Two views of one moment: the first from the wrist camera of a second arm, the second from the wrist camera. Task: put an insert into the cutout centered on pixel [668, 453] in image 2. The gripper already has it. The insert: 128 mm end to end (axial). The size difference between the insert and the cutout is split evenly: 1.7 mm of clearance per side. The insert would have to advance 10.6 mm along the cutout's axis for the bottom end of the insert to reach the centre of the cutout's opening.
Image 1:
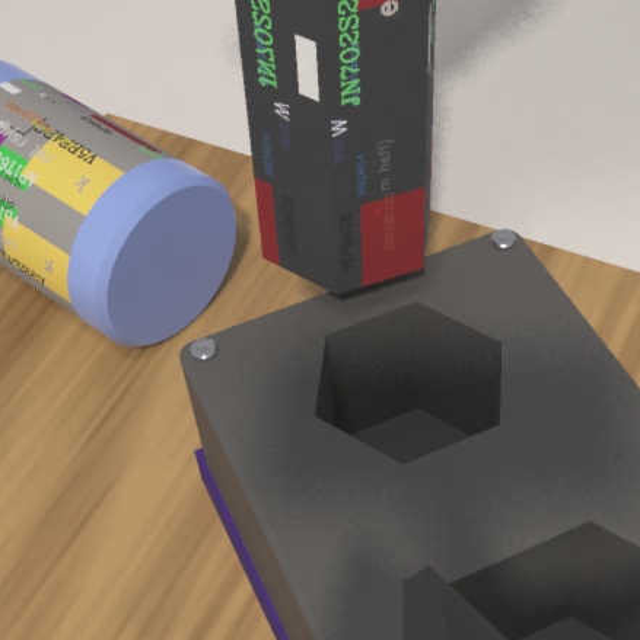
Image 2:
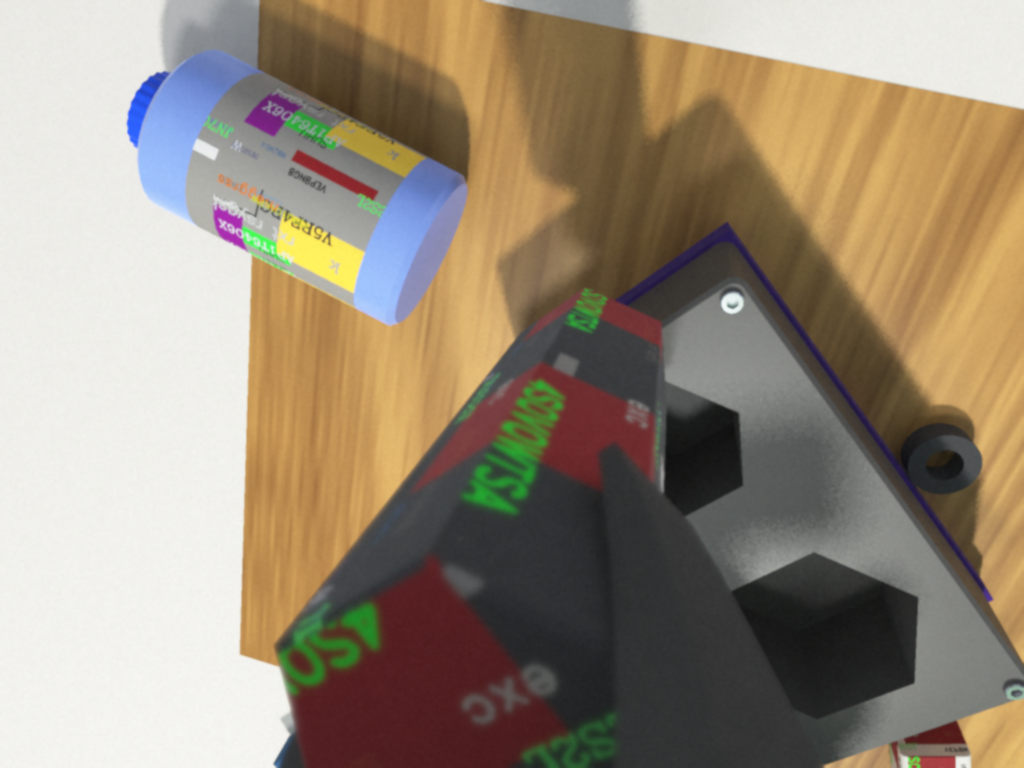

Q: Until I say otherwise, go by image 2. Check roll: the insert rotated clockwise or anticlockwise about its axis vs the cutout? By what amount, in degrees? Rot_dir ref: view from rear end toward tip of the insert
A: 1° clockwise
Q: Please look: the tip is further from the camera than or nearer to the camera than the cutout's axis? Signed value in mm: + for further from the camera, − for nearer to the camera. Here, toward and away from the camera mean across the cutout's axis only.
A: -28
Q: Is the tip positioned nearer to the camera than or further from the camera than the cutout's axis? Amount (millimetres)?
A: 28 mm nearer
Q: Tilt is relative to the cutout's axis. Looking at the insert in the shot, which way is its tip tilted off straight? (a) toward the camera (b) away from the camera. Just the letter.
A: b
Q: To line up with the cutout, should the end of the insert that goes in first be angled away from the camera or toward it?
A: toward
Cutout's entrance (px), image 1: [410, 378]
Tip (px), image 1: [348, 235]
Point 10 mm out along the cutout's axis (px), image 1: [409, 349]
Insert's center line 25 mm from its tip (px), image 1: [344, 144]
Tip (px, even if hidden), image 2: [593, 365]
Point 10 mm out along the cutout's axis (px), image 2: [667, 471]
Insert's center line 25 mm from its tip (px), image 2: [582, 397]
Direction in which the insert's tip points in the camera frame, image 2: [0.21, -0.31, 0.93]
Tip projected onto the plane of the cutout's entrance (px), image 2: [597, 351]
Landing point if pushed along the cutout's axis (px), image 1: [350, 268]
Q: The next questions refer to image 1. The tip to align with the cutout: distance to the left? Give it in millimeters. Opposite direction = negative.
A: -12
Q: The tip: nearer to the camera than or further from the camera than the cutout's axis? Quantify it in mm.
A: 34 mm further
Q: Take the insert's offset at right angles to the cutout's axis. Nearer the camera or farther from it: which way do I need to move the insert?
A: Nearer the camera.
